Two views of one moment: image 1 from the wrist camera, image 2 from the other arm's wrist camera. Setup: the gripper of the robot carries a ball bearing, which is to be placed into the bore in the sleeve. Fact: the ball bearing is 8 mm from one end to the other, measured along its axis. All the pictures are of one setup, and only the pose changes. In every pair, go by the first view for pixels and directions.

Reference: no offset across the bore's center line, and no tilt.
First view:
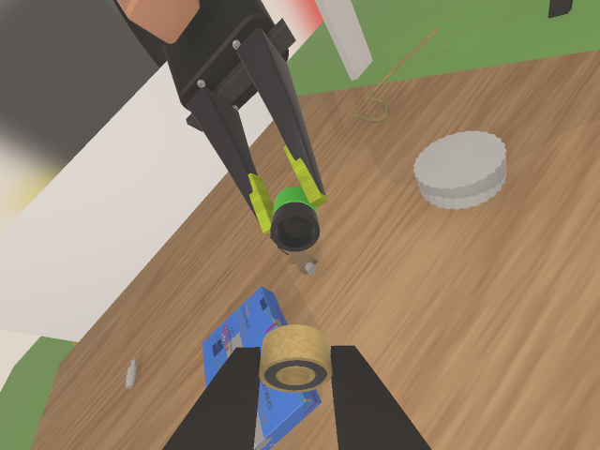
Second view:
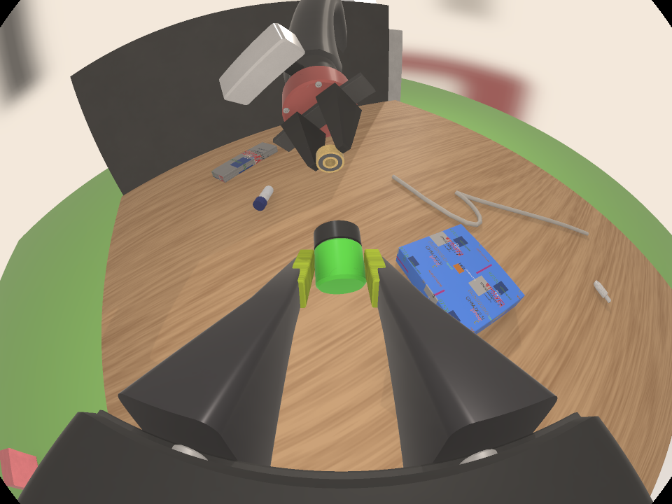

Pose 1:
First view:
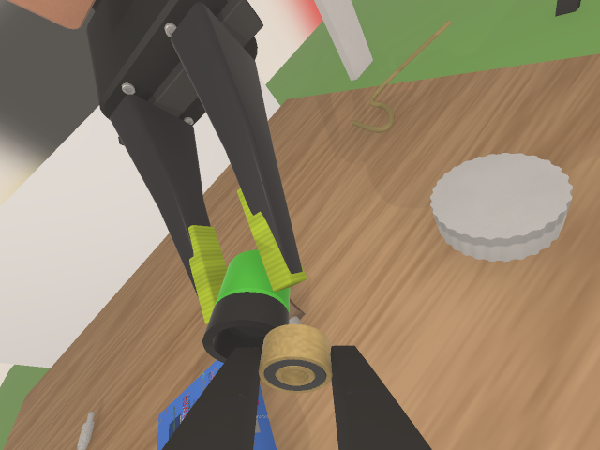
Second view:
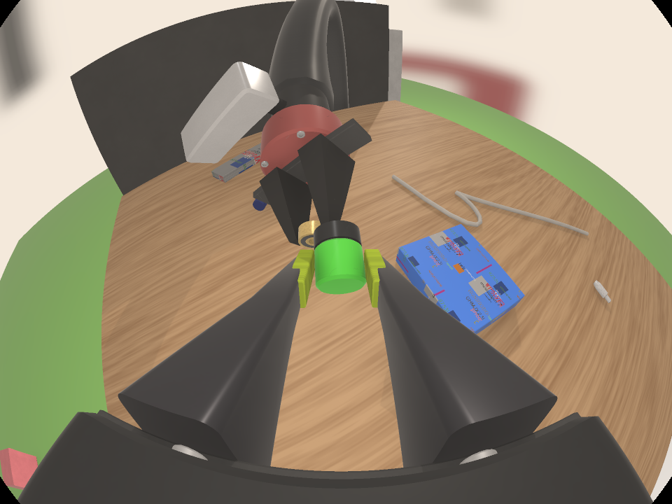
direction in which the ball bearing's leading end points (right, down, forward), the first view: [0.03, -0.51, 0.86]
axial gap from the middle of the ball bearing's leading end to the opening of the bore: 0.7 mm
